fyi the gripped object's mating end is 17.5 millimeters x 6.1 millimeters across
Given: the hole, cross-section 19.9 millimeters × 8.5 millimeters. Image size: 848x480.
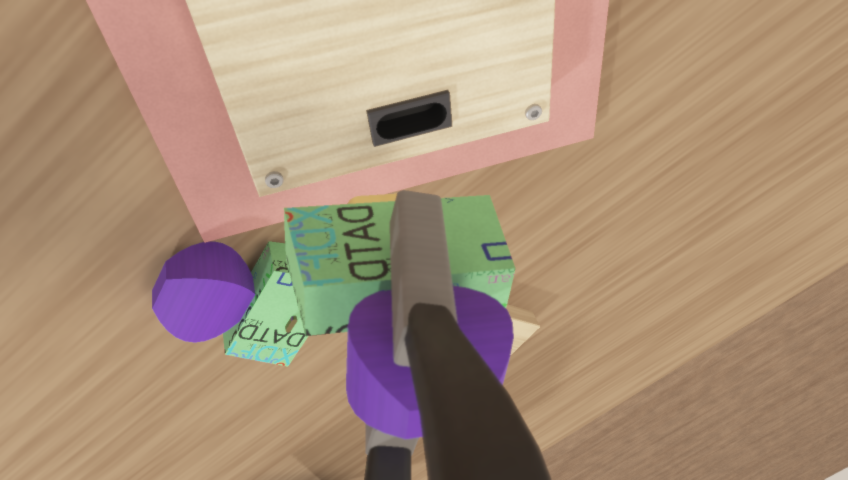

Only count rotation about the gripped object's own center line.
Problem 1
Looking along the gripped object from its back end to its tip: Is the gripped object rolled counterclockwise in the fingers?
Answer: Yes

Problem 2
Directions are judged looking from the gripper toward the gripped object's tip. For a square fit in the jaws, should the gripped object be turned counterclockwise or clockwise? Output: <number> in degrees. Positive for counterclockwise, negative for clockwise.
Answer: -7

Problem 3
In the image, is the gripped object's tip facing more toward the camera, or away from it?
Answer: Away

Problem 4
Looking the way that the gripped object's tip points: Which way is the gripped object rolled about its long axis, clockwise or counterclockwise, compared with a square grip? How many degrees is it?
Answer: 7° counterclockwise
